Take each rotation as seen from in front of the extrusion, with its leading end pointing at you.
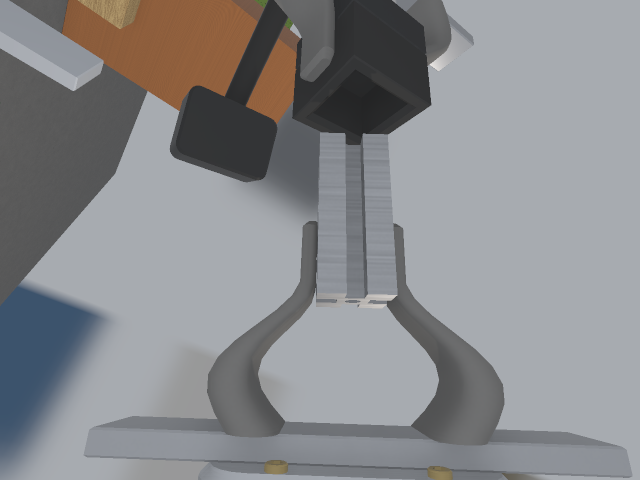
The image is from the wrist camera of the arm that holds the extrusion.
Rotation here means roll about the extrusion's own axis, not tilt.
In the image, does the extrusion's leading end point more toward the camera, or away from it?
away
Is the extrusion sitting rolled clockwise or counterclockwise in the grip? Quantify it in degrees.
counterclockwise, 1 degree
